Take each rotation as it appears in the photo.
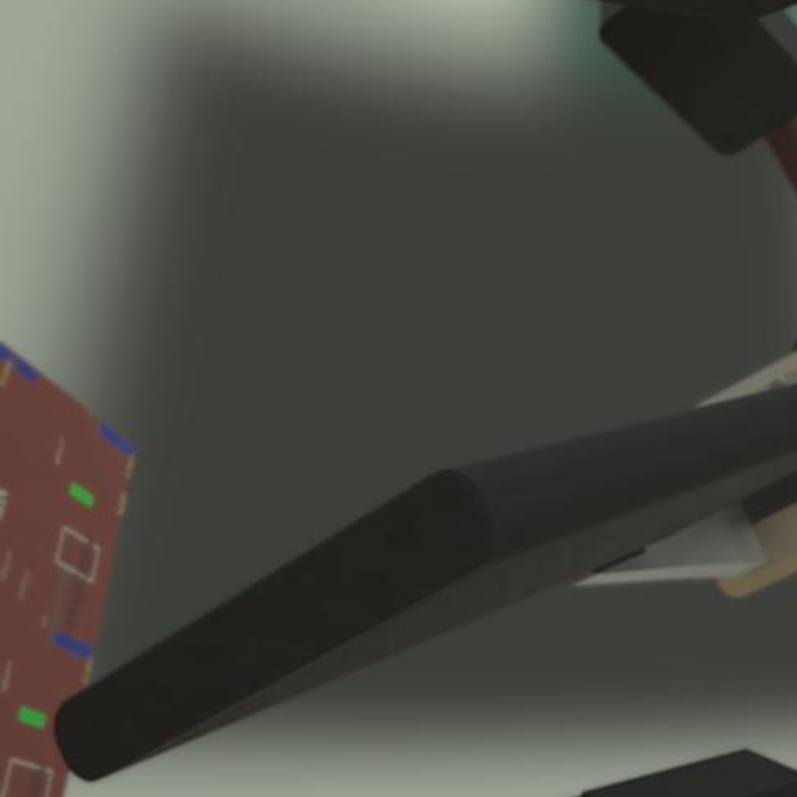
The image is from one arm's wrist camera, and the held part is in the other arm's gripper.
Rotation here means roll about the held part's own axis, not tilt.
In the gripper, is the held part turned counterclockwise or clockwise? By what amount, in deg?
counterclockwise, 1°
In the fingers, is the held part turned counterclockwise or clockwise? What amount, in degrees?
counterclockwise, 1°
